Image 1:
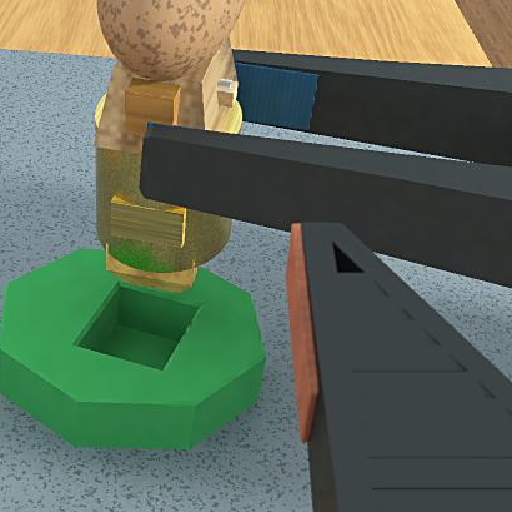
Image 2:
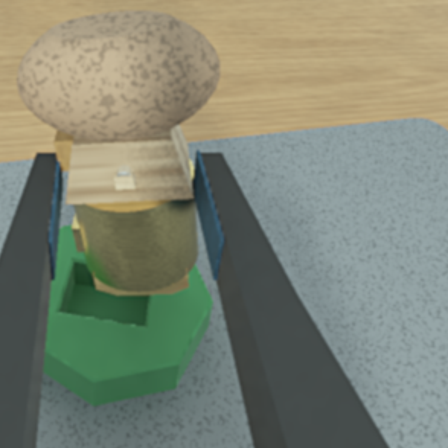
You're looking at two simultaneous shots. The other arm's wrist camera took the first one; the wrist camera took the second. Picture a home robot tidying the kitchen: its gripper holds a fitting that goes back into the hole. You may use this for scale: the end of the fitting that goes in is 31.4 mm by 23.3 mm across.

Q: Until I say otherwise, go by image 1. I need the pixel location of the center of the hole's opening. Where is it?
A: (140,323)

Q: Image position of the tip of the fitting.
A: (162,266)

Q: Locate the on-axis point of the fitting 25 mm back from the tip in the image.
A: (165,193)

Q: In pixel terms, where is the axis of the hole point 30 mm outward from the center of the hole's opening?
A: (149,229)

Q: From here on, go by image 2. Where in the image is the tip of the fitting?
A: (145,278)

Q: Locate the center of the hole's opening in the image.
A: (107,290)

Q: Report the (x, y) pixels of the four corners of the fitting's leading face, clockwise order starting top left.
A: (120,264), (170,262), (172,294), (117,295)

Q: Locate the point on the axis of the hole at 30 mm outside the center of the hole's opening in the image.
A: (107,234)

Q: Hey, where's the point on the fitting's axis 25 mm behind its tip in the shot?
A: (137,228)

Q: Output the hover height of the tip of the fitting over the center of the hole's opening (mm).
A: 10.6

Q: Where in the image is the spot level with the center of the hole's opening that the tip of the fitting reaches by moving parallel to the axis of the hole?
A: (143,297)

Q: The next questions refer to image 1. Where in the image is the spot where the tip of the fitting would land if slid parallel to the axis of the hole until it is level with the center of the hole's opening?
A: (159,297)

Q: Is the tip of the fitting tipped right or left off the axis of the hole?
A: right

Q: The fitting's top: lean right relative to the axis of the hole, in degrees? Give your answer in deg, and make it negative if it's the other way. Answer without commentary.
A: -3

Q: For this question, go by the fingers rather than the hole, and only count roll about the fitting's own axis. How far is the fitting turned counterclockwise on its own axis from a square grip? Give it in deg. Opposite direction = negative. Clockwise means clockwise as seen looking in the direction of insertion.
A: -5

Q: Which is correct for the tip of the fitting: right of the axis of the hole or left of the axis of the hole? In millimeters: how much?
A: 4.4 mm right

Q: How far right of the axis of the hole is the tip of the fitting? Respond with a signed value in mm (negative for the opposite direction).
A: 4.4

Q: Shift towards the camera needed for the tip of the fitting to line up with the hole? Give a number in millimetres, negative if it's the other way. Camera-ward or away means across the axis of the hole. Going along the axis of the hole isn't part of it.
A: 13.4

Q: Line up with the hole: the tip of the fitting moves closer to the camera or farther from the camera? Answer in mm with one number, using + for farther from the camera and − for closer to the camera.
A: -13.4

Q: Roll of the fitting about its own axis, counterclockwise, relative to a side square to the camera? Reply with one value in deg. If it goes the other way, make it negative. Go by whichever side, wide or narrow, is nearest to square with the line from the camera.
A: -12

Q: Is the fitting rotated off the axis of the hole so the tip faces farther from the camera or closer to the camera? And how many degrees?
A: 8 degrees farther

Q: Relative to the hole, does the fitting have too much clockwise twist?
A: No.

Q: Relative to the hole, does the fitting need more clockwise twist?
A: Yes.
